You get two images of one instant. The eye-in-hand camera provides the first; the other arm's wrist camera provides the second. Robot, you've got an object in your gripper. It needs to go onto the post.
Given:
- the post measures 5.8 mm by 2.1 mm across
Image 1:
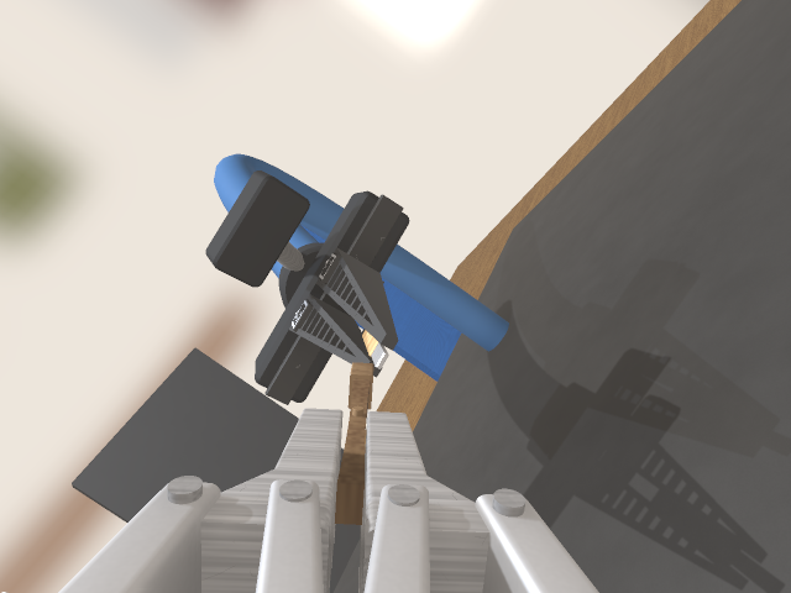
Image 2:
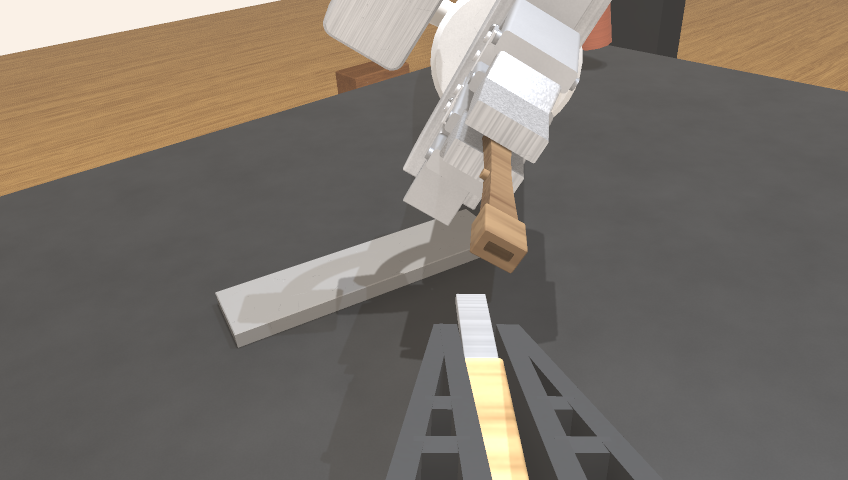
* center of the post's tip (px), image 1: (382, 361)
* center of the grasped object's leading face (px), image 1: (362, 378)
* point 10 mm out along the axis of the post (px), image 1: (385, 367)
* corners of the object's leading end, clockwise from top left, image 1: (352, 361), (373, 363), (371, 395), (350, 394)
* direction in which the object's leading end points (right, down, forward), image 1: [-0.03, -0.17, 0.99]
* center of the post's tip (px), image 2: (470, 297)
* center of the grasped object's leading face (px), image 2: (498, 251)
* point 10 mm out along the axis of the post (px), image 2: (465, 271)
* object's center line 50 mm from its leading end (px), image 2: (497, 162)
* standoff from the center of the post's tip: 10.3 mm
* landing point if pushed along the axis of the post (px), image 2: (505, 277)
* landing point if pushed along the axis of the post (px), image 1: (360, 371)
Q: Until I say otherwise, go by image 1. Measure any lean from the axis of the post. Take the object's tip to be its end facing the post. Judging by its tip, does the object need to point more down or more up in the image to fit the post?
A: down
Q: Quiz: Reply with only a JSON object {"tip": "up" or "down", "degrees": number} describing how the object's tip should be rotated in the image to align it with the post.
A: {"tip": "down", "degrees": 5}
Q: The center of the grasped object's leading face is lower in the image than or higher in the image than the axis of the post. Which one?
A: lower
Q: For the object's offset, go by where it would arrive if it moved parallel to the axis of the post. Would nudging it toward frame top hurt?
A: No
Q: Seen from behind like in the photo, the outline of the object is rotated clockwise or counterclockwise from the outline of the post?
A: counterclockwise
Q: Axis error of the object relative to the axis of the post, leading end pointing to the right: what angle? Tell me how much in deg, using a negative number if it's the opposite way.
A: 5
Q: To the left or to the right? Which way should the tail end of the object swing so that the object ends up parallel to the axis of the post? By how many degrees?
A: right, 5°
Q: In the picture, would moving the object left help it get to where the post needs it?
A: No
